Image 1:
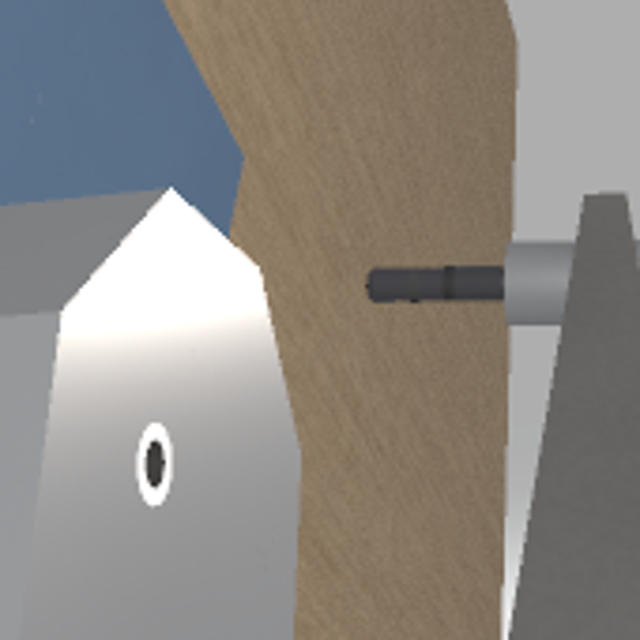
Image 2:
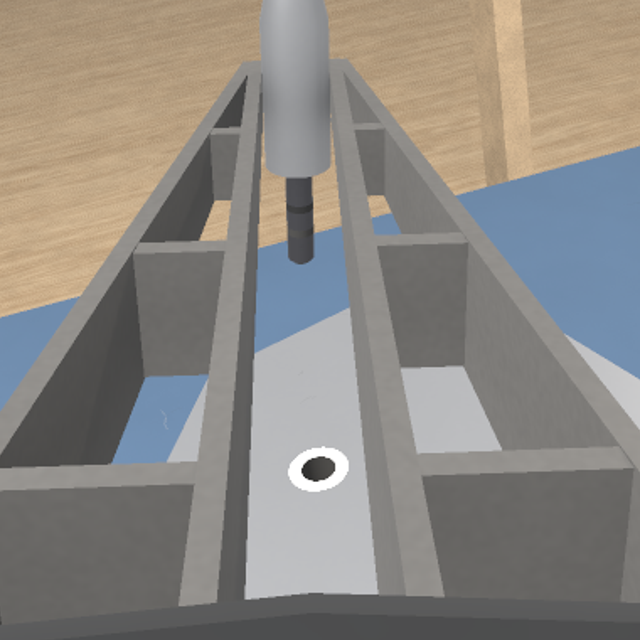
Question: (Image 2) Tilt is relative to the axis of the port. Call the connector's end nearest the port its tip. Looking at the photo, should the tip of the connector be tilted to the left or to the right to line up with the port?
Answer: To the right.
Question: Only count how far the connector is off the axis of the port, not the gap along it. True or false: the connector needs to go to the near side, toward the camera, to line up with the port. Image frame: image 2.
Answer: True
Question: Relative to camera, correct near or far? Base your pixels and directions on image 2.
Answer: Near
